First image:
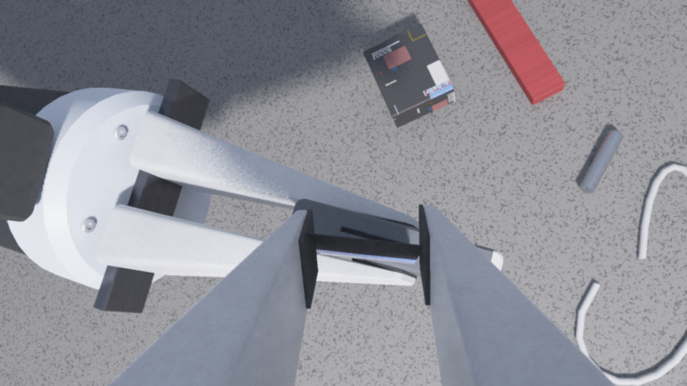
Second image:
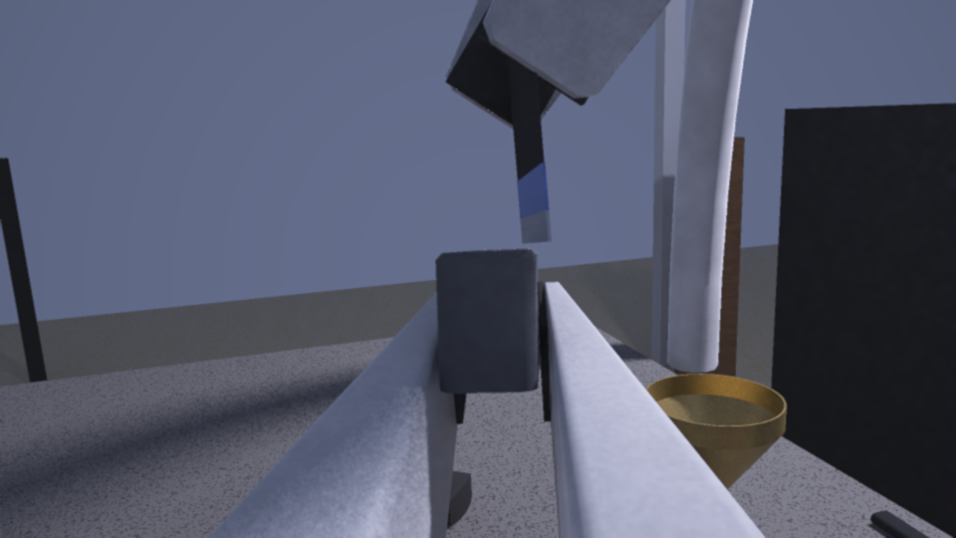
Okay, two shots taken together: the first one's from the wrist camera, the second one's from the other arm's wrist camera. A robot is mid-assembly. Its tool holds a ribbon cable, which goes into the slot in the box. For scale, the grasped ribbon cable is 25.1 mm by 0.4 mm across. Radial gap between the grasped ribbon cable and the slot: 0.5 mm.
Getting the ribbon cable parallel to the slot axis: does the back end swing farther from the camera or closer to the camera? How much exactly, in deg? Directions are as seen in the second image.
0 degrees
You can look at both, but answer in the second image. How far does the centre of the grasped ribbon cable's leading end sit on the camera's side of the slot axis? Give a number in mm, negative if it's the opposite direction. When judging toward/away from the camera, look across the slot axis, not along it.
4.3
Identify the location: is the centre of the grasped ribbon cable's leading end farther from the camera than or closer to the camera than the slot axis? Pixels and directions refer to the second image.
closer
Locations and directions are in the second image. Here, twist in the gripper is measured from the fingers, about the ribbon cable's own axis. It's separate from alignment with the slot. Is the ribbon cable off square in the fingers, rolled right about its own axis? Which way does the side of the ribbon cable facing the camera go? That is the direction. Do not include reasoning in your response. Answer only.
no
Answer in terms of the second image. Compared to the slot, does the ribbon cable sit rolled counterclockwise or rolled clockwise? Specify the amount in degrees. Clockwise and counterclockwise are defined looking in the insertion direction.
counterclockwise, 9 degrees
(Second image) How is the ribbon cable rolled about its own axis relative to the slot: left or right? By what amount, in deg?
right, 9 degrees
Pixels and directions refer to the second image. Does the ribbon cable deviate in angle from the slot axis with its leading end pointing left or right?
right
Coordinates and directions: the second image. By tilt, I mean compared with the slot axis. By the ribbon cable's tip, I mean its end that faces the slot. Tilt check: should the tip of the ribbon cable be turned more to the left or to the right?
left
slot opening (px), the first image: [387, 241]
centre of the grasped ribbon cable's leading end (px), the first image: [366, 258]
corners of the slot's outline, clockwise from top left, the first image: [341, 226], [435, 251], [433, 256], [340, 231]
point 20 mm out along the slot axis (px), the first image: [387, 233]
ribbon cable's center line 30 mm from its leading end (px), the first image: [363, 243]
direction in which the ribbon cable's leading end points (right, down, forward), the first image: [0.07, 0.23, 0.97]
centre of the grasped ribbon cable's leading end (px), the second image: [535, 242]
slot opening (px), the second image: [496, 250]
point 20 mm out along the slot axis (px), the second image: [492, 116]
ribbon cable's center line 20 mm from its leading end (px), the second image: [523, 103]
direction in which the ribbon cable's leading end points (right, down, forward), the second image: [0.09, 1.00, 0.03]
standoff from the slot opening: 0.9 mm
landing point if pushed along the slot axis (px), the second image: [535, 248]
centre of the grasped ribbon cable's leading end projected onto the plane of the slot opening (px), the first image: [367, 258]
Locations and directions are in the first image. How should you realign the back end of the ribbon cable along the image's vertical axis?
Tilt it down
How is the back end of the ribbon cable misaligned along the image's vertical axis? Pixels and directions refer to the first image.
Tilted up
